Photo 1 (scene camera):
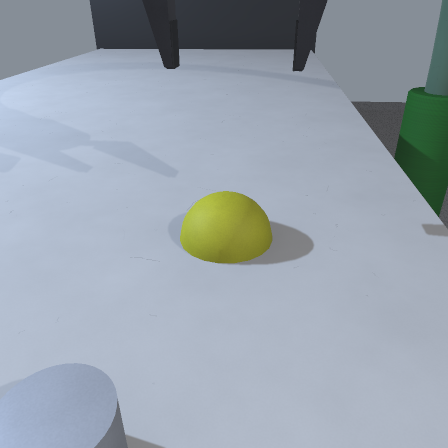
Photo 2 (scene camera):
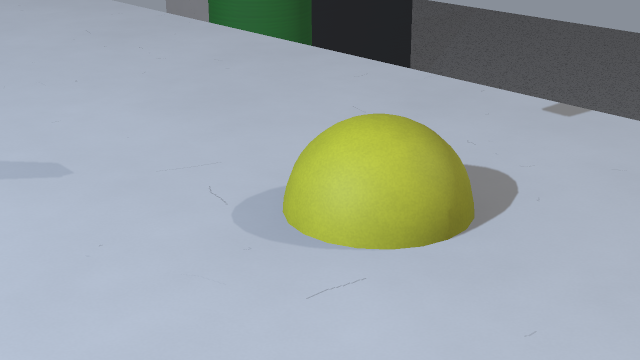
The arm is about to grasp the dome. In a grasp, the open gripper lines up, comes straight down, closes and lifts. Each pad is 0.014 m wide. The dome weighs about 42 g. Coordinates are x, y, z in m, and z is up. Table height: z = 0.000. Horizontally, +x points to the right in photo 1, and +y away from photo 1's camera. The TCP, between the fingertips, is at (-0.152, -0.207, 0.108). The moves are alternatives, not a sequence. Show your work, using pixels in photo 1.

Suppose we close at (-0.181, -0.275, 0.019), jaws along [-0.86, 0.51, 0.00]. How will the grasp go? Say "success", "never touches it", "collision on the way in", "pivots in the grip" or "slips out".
Open fingertips: (140, 226) and (241, 259)
Their height above the table: 0.019 m
Way in: clear.
Between the pads: nothing. They close 0.010 m to the side of it.
Answer: never touches it

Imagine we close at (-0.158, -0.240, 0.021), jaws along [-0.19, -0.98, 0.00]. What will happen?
Open fingertips: (213, 241) and (234, 189)
Their height above the table: 0.021 m
Way in: clear.
The fingers overlap it by 0.012 m from their tips.
They meet a corner or a slope.
That's too steep for friction to hold.
Answer: It slips out of the fingers as they lift.
